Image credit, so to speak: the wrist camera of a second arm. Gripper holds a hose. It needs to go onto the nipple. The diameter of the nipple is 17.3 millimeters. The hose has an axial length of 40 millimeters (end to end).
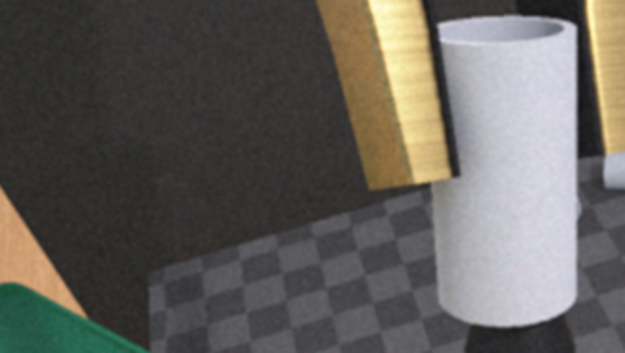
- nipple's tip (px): [518, 308]
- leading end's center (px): [507, 295]
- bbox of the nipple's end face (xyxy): [474, 292, 563, 326]
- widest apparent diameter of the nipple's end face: 88 px
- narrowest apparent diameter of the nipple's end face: 34 px
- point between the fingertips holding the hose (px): [503, 170]
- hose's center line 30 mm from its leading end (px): [501, 100]
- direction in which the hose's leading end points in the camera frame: [0.03, 0.92, 0.40]
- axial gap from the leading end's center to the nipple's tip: 2.1 mm
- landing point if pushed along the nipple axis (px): [507, 308]
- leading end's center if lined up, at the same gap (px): [518, 295]

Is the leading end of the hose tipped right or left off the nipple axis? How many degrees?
0°

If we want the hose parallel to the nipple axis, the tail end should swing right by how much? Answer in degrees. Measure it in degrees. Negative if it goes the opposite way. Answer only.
0

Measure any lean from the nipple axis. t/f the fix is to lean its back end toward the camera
false

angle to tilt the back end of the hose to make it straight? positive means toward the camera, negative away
-5°
